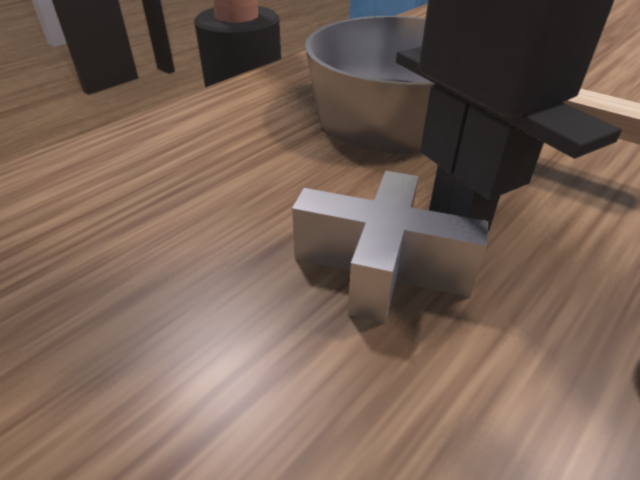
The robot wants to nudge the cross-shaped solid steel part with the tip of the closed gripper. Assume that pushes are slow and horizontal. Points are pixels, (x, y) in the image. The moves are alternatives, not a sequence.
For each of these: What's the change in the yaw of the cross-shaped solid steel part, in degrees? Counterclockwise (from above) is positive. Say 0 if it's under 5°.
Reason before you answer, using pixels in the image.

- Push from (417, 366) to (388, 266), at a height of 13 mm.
Center of mass: (385, 241)
Looking along the push, its line passes 1 mm left of the center of mass.
The fingertip meets that side 67° from head-on, so it slides along it, and the force ends up left of the center of mass.
That turns it clockwise.
Answer: -26

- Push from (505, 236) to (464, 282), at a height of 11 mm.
Center of mass: (385, 241)
Looking along the push, its line passes 41 mm left of the center of mass.
Pushing on the left turns it clockwise.
Answer: -27

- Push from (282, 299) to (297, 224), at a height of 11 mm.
Center of mass: (385, 241)
Looking along the push, its line passes 45 mm left of the center of mass.
Pushing on the left turns it clockwise.
Answer: -24

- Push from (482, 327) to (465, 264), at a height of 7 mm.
Center of mass: (385, 241)
Looking along the push, its line passes 40 mm right of the center of mass.
Pushing on the right turns it counterclockwise.
Answer: 29

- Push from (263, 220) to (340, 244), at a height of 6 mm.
Center of mass: (385, 241)
The line of the push goes through the center of mass.
That leaves almost no lever to turn it.
Answer: 0

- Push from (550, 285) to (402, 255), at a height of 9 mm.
Center of mass: (385, 241)
Looking along the push, its line passes 1 mm right of the center of mass.
That leaves almost no lever to turn it.
Answer: 0
